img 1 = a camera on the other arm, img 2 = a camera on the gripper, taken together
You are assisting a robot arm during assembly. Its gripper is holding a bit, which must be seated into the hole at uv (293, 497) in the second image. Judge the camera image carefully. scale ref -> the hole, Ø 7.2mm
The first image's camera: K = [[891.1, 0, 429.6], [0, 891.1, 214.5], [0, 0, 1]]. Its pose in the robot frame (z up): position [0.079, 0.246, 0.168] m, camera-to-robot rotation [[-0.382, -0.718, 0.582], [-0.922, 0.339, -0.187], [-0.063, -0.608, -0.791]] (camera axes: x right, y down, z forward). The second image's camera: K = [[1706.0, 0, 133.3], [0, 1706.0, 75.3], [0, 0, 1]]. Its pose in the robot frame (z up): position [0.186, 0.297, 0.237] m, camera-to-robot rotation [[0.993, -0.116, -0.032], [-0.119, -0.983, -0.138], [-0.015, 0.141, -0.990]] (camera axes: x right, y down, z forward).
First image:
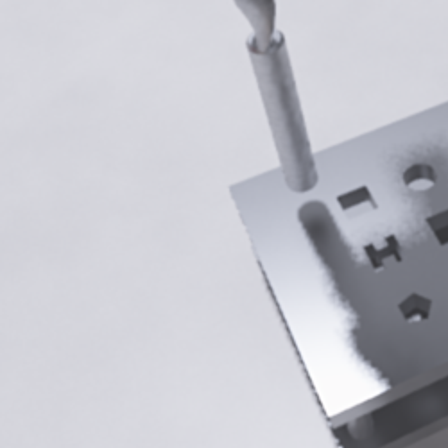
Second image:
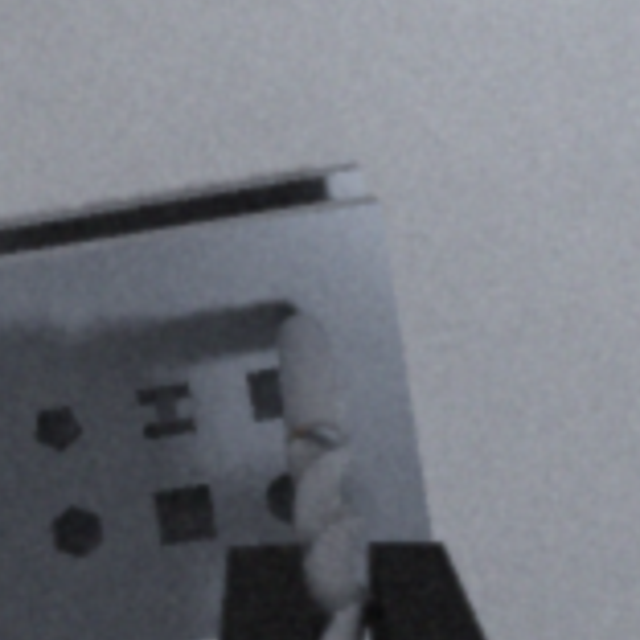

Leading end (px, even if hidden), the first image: (302, 181)
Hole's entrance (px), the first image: (419, 176)
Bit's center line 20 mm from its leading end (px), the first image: (284, 113)
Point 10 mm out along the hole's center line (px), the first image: (416, 144)
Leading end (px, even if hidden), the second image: (302, 337)
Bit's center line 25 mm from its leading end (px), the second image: (312, 407)
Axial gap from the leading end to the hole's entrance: 7.3 mm
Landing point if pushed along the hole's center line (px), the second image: (297, 321)
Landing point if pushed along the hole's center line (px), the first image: (308, 204)
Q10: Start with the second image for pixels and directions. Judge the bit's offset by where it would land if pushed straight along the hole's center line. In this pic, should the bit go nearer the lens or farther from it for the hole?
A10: Farther
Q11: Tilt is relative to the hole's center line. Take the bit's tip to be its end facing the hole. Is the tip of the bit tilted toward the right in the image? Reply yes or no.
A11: yes
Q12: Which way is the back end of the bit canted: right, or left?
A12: It's canted left.
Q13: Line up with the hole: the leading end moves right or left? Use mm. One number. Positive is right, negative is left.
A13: -5.7
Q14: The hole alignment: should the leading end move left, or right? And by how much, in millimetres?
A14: 5.7 mm left
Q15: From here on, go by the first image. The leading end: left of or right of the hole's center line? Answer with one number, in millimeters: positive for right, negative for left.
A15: -23.5
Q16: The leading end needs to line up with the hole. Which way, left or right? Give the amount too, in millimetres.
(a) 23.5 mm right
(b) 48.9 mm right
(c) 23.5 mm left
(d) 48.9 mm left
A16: a
